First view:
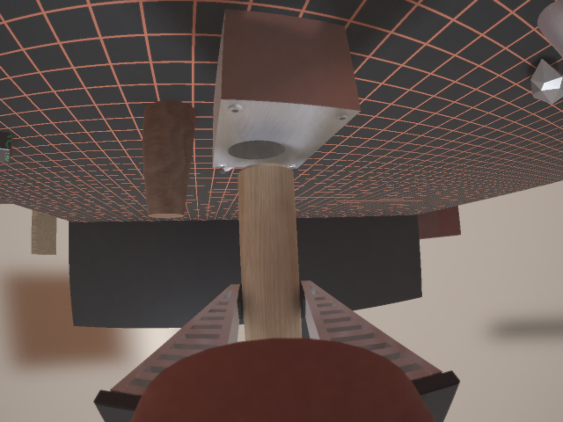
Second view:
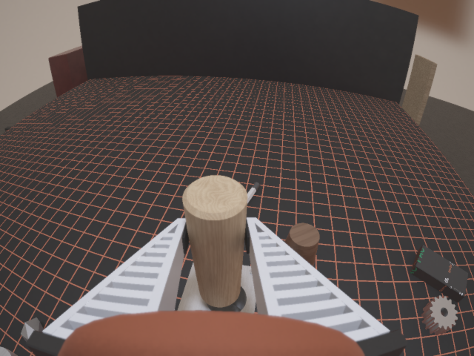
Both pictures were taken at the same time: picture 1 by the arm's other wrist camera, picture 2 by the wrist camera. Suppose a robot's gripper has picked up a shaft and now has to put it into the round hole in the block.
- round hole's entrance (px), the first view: [256, 150]
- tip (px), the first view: [265, 170]
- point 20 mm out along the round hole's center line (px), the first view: [257, 188]
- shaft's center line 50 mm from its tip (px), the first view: [269, 269]
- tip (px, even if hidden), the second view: [219, 290]
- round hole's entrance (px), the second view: [226, 297]
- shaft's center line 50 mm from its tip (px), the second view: [217, 248]
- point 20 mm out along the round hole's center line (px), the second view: [225, 285]
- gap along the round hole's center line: 10.2 mm
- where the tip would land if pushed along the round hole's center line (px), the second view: [220, 296]
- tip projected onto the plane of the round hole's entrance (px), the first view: [264, 151]

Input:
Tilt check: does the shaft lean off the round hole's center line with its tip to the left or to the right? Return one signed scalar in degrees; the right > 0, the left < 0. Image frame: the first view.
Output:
0

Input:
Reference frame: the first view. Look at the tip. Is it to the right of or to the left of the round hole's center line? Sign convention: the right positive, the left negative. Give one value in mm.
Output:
4.2

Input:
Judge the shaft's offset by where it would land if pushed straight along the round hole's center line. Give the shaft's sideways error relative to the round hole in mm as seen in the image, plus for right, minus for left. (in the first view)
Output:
+4.2 mm

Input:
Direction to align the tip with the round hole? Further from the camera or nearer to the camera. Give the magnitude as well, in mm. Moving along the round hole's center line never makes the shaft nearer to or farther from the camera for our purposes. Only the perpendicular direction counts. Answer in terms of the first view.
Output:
nearer, 1.2 mm
